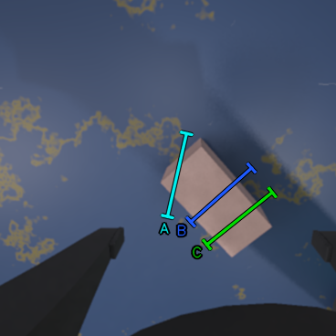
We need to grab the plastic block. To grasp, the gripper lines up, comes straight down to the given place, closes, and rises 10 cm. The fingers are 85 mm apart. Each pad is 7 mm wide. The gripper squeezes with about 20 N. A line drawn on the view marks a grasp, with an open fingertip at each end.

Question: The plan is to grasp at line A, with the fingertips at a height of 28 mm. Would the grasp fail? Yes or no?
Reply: Yes
